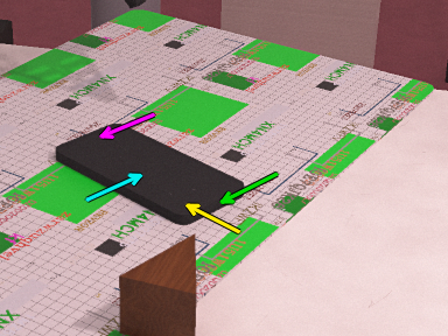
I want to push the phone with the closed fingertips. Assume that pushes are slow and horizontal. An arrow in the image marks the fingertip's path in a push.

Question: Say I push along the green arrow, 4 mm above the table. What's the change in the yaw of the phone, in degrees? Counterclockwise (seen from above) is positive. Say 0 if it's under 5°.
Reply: -18

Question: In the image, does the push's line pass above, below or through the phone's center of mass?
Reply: Below it

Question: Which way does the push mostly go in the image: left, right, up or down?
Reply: left
